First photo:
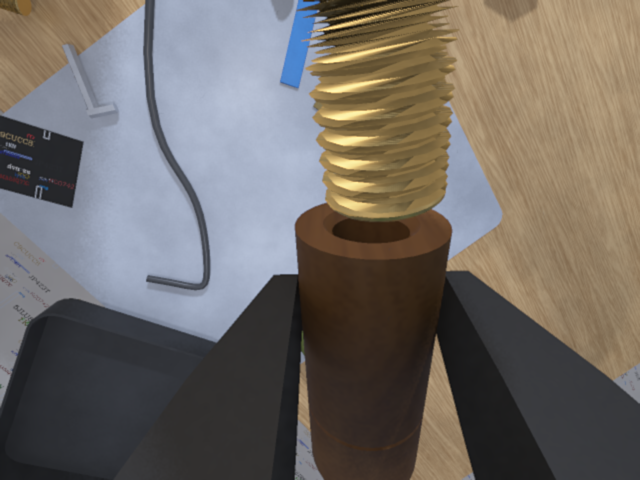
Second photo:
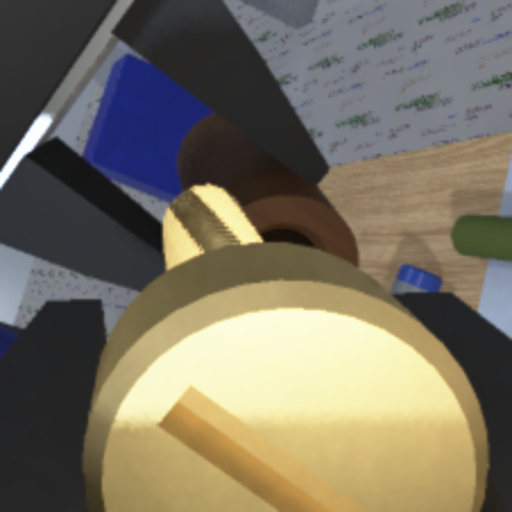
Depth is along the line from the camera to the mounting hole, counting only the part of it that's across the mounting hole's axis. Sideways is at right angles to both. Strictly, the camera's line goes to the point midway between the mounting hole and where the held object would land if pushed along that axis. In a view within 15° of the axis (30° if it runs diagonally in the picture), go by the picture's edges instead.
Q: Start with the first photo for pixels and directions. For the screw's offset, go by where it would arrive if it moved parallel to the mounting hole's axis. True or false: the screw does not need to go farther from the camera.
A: False
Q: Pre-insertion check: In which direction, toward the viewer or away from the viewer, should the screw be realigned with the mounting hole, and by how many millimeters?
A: Away from the viewer, 25.1 mm
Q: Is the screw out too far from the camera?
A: No
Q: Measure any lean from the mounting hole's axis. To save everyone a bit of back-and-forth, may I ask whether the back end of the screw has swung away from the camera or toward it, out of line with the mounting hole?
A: Toward
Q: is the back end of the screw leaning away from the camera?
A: no
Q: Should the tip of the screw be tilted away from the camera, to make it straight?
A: No
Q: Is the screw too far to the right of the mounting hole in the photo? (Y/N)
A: Y
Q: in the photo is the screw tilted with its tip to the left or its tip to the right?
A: right
